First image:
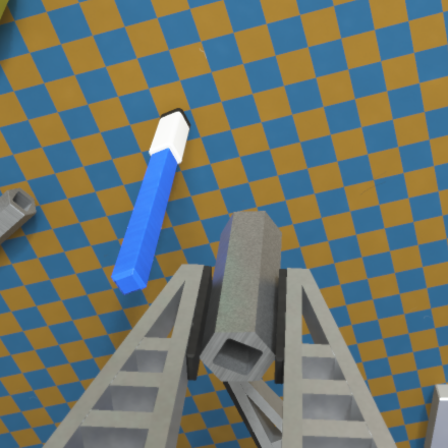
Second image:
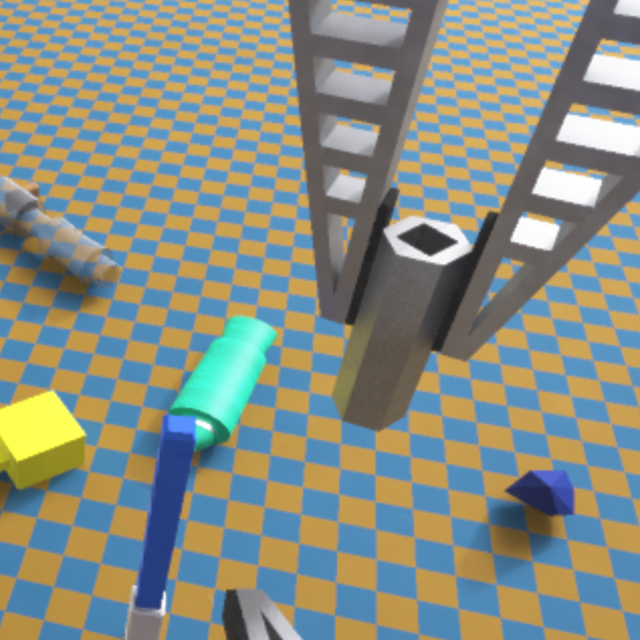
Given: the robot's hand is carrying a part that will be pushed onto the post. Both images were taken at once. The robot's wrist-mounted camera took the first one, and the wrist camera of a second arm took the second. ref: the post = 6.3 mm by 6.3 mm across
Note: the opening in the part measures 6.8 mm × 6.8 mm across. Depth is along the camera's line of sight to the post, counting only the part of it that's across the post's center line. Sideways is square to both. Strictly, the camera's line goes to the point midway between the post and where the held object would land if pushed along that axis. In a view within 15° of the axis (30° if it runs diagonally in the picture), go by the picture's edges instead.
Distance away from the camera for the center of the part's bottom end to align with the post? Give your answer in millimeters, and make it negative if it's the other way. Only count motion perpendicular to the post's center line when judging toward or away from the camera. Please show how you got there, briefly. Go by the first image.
The first image: leading end at (251, 232), post at (127, 284)
The second image: leading end at (366, 407), post at (180, 424)
Let g be the gap along the axis, d the offset away from the first image's camera, and s the offset to the right in the first image
s ≈ 25.2 mm
In the first image it looks -17.1 mm out along the axis: 0.65 g + 0.75 d - 0.09 s = -17.1
In the second image it looks 9.0 mm out along the axis: 0.7 g - 0.63 d - 0.34 s = 9.0
Solving: g = 4.1 mm, d = -23.3 mm
Final answer: +23.3
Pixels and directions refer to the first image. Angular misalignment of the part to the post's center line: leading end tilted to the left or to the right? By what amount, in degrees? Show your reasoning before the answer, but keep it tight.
Leading end at (251, 232)
30 mm back along its center line: (240, 332)
If it were straight, that would be at (247, 330)
The difference has a component of 6.3 px to the left
At about 5.61 px/mm, that's 6.3 / 5.61 = 1.1 mm
Its rear end leans asin(1.1 / 30) = 2° that way, so its leading end points to the right
Final answer: 2 degrees right
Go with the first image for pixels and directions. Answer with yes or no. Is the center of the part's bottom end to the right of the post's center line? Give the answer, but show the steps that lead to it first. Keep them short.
Leading end at (251, 232), post at (127, 284)
Gap along the axis ≈ 4.1 mm
Pushed straight on, it lands at (251, 221)
Its miss has a component of 110.8 px to the right
Scale that way ≈ 4.39 px/mm
Offset = 110.8 / 4.39 = 25.2 mm
Final answer: yes
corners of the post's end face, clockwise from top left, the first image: (112, 280), (132, 273), (143, 289), (123, 296)
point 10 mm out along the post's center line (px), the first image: (119, 313)
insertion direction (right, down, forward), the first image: [-0.01, -0.48, 0.88]
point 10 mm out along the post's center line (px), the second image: (187, 385)
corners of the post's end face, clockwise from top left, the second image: (166, 413), (194, 415), (194, 435), (165, 432)
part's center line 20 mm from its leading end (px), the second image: (397, 322)
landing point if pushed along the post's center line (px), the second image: (360, 422)
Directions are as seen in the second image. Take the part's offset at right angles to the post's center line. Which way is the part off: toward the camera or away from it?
Away from the camera, 13.4 mm.
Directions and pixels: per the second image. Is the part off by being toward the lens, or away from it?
Away from the lens, 13.4 mm.
